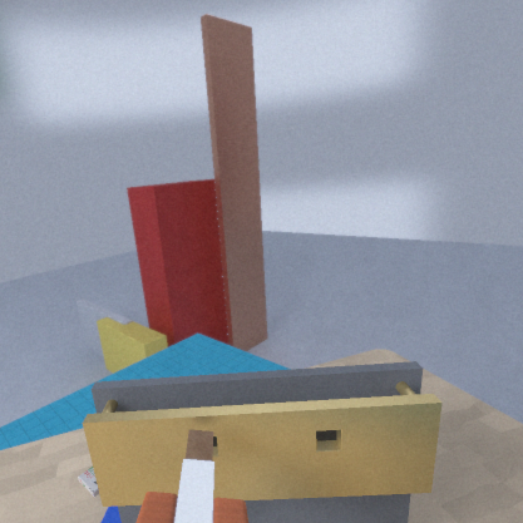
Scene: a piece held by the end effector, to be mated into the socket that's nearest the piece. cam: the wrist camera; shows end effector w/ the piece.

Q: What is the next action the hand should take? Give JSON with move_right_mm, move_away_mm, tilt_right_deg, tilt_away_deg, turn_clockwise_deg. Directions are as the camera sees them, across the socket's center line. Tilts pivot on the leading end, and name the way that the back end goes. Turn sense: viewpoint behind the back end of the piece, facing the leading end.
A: {"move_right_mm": 2.2, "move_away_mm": 10.5, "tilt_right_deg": 0, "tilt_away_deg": 0, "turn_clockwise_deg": -10}

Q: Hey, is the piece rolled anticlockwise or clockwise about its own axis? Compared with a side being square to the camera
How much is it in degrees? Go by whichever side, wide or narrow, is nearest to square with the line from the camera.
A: 0°

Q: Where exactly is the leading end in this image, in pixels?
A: [200, 440]

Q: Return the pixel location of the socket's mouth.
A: [205, 447]

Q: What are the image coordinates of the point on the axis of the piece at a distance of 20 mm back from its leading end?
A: [196, 484]

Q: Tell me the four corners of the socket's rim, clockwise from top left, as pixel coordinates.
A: [192, 438], [216, 436], [218, 456], [195, 457]

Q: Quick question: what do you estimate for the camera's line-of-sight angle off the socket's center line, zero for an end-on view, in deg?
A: 42

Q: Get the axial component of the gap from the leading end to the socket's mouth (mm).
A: 8.0

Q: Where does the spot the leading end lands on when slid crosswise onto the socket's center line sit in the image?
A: [204, 462]

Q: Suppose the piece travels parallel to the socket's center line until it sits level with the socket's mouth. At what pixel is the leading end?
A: [201, 425]
